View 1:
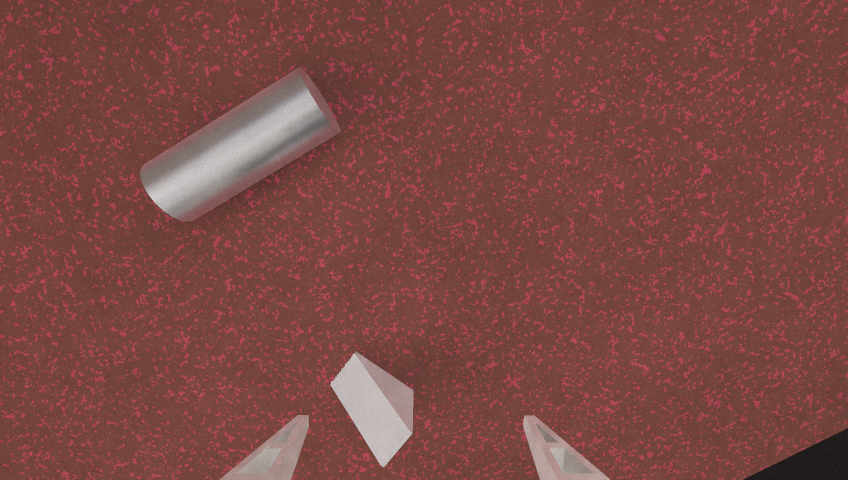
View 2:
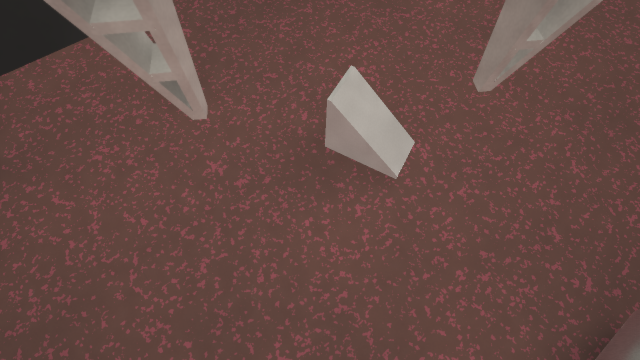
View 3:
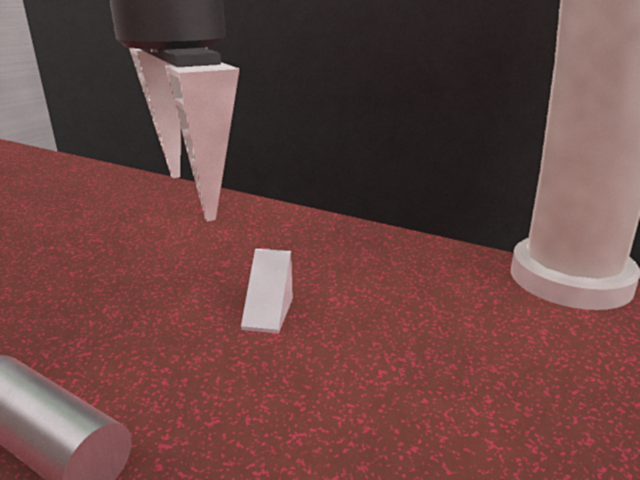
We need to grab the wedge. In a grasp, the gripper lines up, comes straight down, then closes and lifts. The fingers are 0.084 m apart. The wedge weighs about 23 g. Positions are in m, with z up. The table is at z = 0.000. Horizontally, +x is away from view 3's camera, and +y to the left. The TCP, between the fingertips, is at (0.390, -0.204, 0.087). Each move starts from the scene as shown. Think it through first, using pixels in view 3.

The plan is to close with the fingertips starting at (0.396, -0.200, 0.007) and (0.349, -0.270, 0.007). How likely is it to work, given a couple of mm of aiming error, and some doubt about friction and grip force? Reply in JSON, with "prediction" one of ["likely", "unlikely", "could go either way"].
Open fingertips: (200, 295) and (292, 332)
Their height above the table: 0.007 m
Way in: clear.
The fingers overlap it by 0.006 m from their tips.
They meet a corner or a slope.
That's too steep for friction to hold.
Answer: {"prediction": "unlikely"}

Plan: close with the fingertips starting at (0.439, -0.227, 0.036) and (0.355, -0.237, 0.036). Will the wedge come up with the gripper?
Open fingertips: (241, 234) and (239, 290)
Their height above the table: 0.036 m
Way in: clear.
Between the pads: nothing. They close 0.007 m to the side of it.
Answer: No
